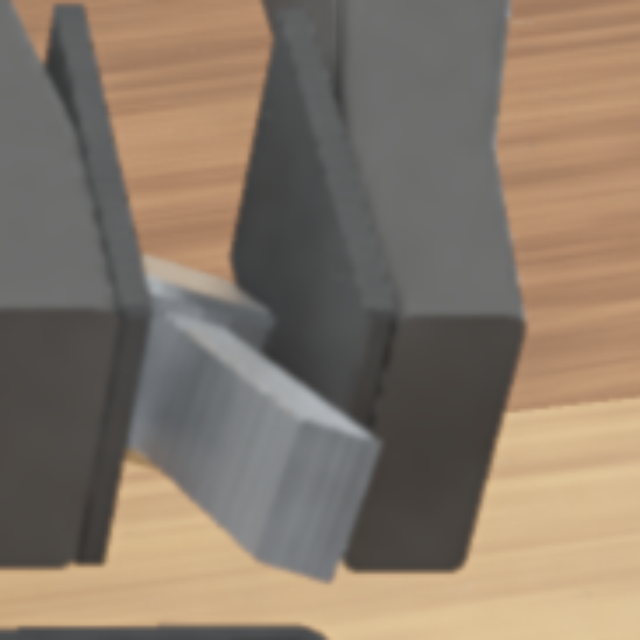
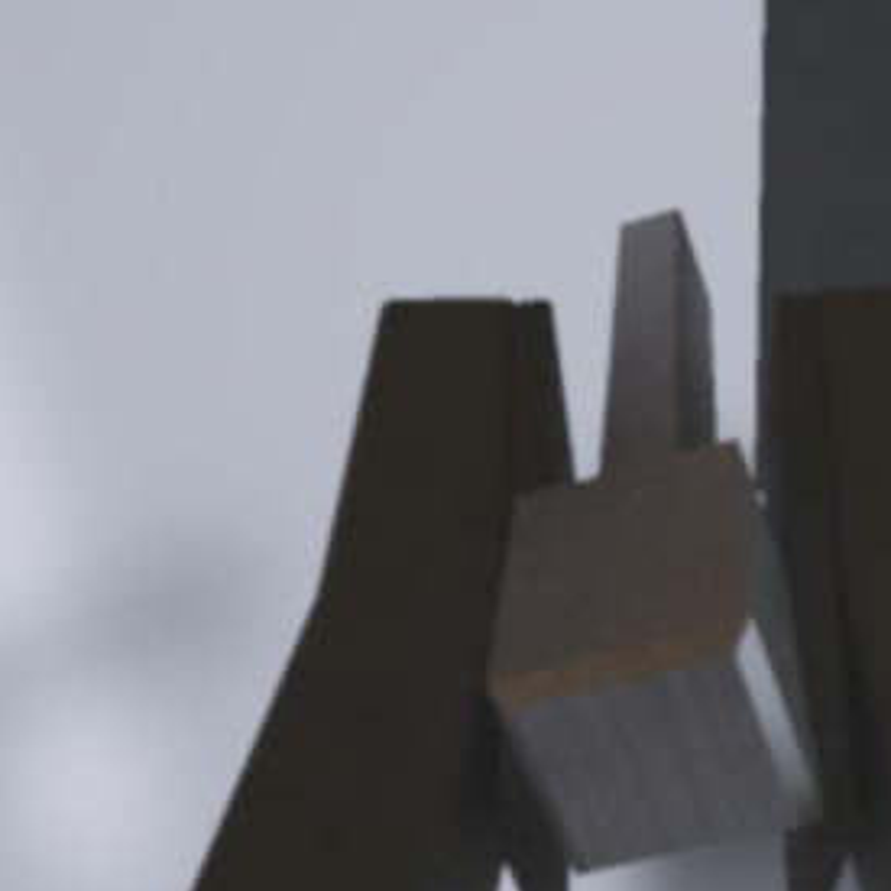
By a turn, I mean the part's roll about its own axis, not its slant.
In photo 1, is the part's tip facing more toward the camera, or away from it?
Toward
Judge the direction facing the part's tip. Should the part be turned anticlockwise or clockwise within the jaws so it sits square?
Anticlockwise
